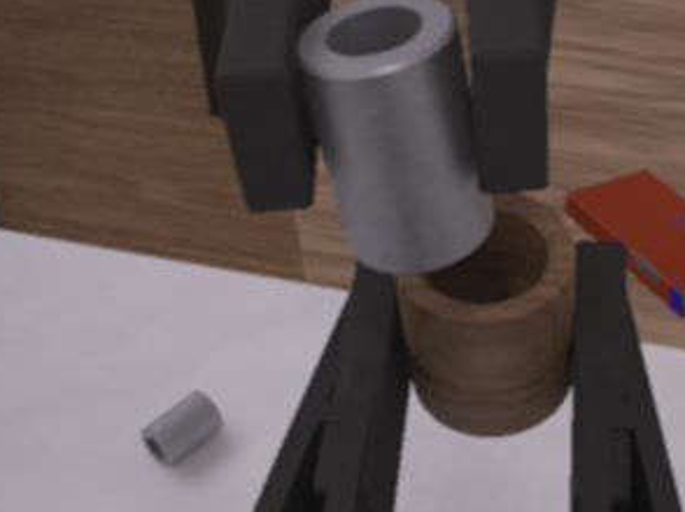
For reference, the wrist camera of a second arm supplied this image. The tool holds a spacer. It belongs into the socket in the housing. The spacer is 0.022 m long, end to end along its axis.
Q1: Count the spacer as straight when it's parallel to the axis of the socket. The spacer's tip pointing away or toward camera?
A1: toward

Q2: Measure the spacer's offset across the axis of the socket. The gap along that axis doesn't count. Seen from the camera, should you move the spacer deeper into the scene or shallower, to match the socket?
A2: Deeper

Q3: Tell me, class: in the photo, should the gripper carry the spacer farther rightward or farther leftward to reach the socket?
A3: It should carry it farther rightward.

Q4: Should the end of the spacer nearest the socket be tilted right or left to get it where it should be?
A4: left

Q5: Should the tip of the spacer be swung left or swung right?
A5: It should be swung left.

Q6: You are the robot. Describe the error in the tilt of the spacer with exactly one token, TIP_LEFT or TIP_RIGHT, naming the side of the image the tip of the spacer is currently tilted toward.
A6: TIP_RIGHT
